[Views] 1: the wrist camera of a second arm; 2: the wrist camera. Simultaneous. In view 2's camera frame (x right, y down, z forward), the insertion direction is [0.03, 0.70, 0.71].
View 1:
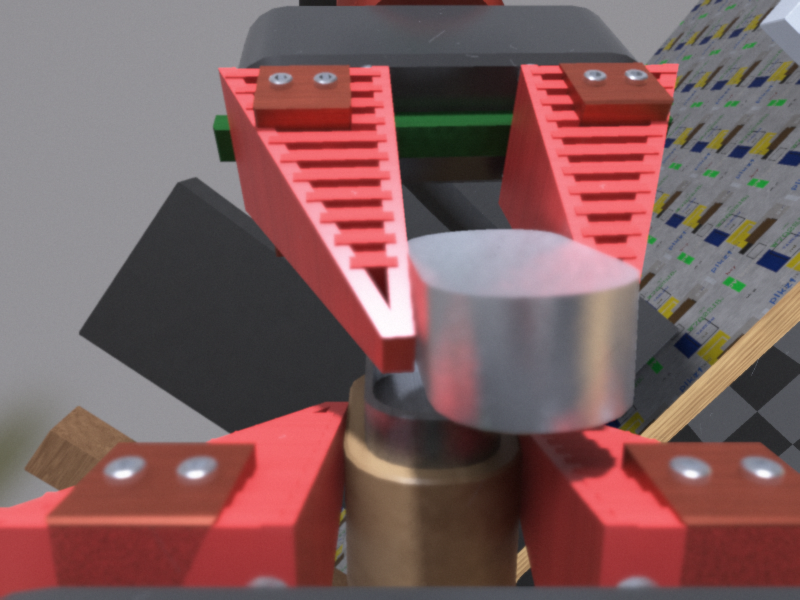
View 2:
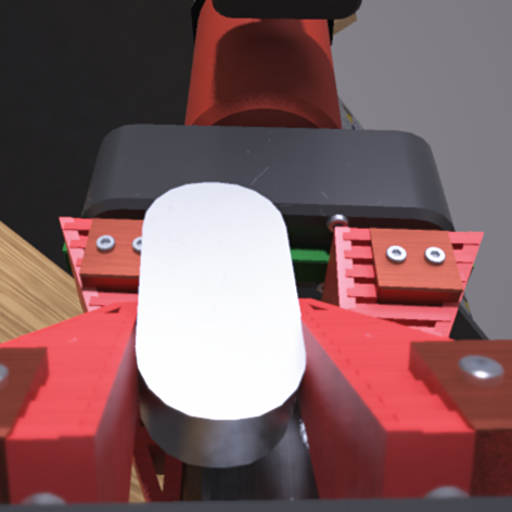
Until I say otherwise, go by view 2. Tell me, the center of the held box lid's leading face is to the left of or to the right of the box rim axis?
Left
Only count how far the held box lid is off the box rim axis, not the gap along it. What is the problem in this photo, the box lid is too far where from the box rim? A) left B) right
A
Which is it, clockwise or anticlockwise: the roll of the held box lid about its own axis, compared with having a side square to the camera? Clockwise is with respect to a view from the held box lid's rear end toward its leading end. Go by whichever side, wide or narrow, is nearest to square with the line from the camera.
Anticlockwise
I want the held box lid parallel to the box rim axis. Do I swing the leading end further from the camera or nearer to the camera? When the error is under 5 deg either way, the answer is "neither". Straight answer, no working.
neither
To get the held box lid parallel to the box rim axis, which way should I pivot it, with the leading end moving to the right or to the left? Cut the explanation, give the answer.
Right
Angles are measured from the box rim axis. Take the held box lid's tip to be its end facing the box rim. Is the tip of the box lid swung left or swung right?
It's swung left.
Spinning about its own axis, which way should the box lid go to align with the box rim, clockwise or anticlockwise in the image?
It should go clockwise.
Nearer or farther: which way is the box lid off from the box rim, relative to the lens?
Farther
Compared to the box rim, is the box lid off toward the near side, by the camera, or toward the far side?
Toward the far side, 20.0 mm.
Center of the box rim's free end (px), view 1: (426, 368)
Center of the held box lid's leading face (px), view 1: (503, 358)
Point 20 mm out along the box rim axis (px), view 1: (427, 262)
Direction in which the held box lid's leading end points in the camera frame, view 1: [0.05, 0.96, 0.27]
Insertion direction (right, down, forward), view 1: [0.00, 0.97, 0.23]
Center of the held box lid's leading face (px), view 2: (212, 336)
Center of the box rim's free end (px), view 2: (268, 469)
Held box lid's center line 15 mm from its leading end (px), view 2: (217, 284)
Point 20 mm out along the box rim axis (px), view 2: (276, 414)
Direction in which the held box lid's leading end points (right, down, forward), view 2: [-0.03, 0.73, 0.69]
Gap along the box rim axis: 8.7 mm
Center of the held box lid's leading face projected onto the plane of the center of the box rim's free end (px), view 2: (212, 361)
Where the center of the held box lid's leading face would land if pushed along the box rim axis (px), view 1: (501, 412)
